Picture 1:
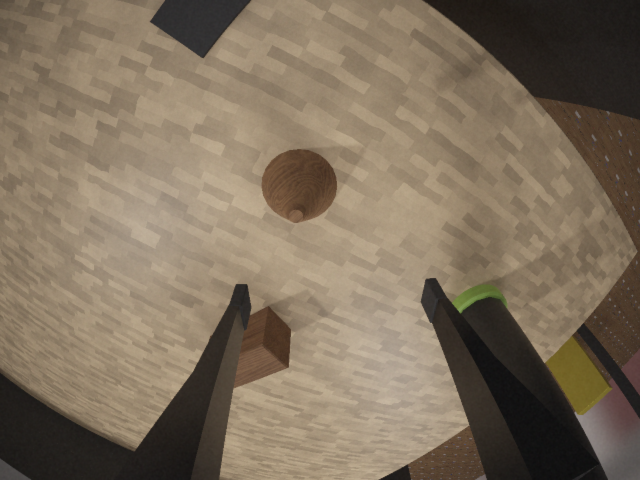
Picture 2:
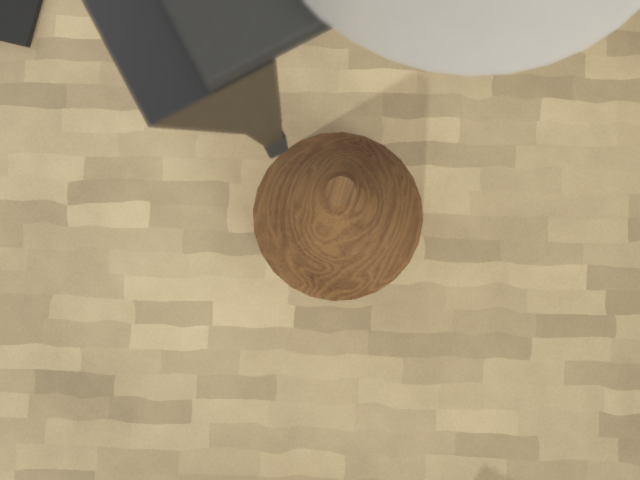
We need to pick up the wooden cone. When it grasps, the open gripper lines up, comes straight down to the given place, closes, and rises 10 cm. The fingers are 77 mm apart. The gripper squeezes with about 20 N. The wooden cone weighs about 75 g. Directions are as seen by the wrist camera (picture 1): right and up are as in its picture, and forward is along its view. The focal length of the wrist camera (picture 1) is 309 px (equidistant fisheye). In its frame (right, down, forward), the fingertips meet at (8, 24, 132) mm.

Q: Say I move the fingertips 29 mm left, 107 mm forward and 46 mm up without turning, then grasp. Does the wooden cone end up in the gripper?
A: Yes.

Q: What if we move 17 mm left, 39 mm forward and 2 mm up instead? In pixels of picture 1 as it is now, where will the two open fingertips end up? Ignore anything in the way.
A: (235, 279) and (371, 276)

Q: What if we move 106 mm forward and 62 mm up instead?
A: (280, 192) and (378, 190)

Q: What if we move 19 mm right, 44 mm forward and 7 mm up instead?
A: (299, 270) and (429, 265)

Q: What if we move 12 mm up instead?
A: (249, 268) and (423, 263)

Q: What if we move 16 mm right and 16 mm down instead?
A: (287, 333) and (452, 323)

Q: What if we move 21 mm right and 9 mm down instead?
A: (298, 316) and (463, 306)

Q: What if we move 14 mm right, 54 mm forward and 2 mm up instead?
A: (291, 277) and (415, 273)

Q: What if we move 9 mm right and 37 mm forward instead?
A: (280, 284) and (416, 279)
